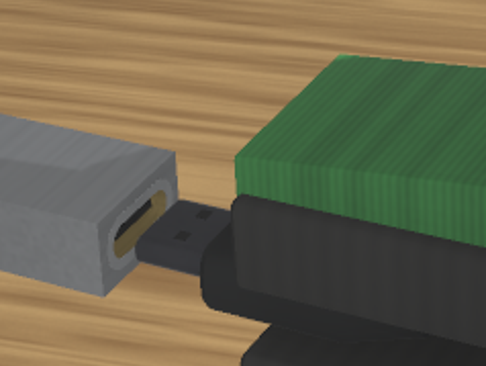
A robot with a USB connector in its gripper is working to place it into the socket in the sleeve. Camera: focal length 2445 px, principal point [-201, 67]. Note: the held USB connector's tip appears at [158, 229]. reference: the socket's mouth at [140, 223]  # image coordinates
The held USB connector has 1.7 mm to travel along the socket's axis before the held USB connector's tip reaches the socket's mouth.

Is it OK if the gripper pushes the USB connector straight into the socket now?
Yes. It's lined up and straight, so slide it straight in.
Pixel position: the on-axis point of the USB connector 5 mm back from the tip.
[212, 242]
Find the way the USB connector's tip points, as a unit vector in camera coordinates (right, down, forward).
[-0.79, -0.17, 0.59]
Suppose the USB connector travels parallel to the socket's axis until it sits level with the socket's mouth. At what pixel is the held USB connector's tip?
[140, 225]
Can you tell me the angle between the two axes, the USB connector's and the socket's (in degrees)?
0.1
